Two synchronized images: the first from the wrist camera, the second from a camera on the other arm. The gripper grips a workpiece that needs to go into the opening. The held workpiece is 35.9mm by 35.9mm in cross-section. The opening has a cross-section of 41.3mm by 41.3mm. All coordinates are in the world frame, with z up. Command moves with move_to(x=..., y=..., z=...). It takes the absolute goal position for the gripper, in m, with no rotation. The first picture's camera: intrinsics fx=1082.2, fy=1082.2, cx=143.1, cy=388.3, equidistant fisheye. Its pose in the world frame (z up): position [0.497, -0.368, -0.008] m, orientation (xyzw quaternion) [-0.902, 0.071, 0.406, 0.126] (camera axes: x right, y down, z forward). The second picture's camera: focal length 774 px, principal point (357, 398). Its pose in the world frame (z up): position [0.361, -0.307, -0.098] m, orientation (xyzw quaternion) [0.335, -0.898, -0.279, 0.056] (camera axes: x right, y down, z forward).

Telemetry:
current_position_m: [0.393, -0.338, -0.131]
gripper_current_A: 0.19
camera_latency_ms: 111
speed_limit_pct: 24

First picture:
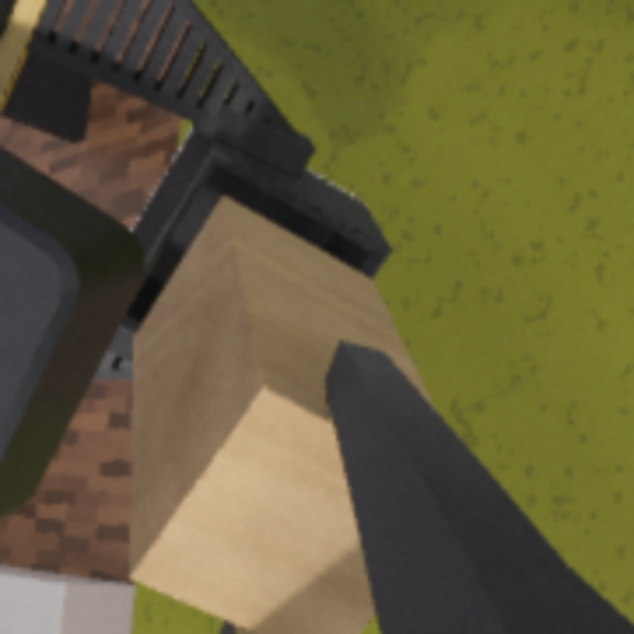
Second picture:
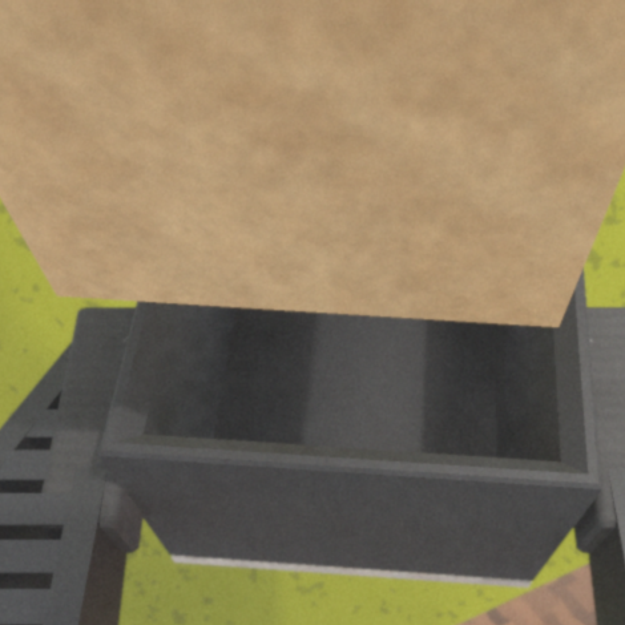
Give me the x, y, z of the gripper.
[0.393, -0.338, -0.131]
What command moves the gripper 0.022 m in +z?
move_to(x=0.393, y=-0.338, z=-0.109)
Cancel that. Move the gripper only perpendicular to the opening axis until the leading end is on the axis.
move_to(x=0.392, y=-0.341, z=-0.134)
